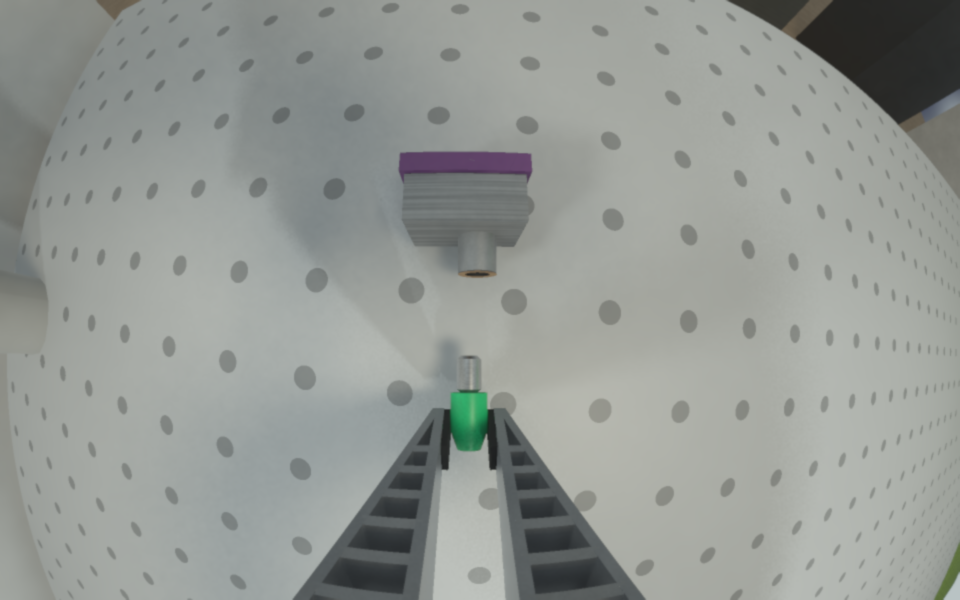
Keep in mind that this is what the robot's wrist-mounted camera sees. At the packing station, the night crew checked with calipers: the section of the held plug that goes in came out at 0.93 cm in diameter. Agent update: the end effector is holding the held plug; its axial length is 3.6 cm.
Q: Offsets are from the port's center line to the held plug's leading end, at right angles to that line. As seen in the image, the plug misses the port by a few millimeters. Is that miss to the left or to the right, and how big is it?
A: To the left, 3.2 mm
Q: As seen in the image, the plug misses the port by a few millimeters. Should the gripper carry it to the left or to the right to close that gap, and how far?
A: To the right, 3.2 mm
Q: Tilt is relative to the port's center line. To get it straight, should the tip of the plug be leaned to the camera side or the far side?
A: Lean it 5° to the camera side.
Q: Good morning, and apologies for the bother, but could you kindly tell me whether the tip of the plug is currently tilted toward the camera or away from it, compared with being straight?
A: Away
